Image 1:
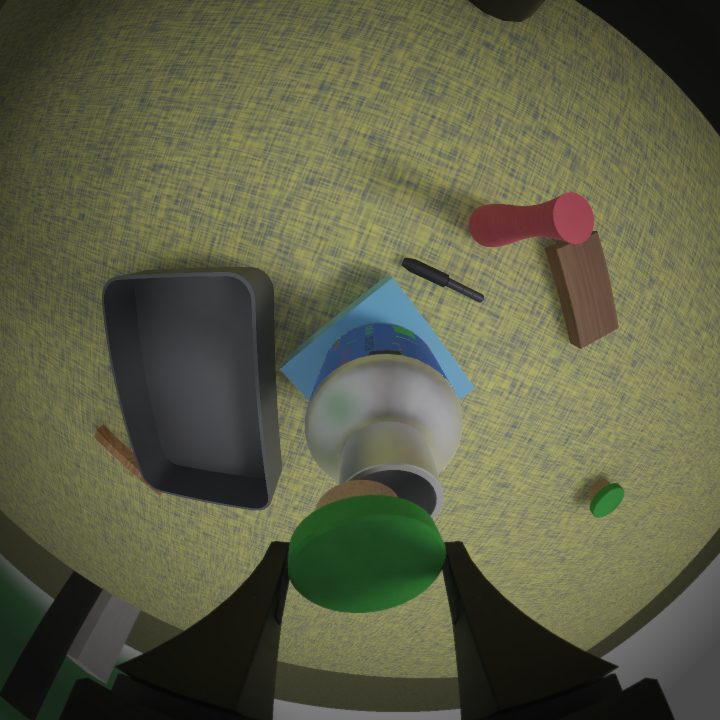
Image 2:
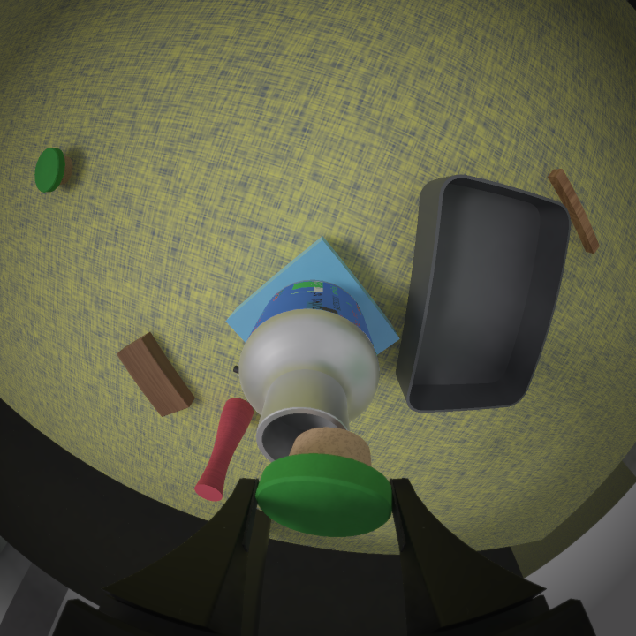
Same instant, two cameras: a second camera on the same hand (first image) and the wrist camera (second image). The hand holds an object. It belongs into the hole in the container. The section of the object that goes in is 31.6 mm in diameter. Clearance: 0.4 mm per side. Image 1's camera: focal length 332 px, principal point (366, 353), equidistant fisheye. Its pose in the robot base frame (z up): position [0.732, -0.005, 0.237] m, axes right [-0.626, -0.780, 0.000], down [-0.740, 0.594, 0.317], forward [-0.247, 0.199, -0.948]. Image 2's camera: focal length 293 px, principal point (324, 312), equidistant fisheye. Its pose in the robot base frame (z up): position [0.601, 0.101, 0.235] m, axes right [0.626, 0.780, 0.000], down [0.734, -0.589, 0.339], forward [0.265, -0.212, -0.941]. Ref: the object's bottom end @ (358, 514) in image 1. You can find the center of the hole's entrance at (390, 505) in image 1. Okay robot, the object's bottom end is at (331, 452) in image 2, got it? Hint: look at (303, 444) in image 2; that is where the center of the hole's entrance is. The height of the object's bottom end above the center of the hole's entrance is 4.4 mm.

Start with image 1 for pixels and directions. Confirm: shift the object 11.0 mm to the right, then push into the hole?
No. Tilt the object's tail end 8° to the left and 5° further from the camera, pivoting on its leading end. Then make that move, and guide it straight in.
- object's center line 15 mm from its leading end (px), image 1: (364, 545)
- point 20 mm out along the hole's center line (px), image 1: (394, 549)
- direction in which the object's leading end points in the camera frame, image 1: [-0.13, -0.23, 0.97]
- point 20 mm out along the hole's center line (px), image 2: (299, 484)
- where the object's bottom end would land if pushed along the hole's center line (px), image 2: (331, 444)
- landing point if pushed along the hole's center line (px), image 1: (358, 505)

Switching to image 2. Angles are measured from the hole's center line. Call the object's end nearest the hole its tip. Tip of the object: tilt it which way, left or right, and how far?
7° to the left

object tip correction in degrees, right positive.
-7
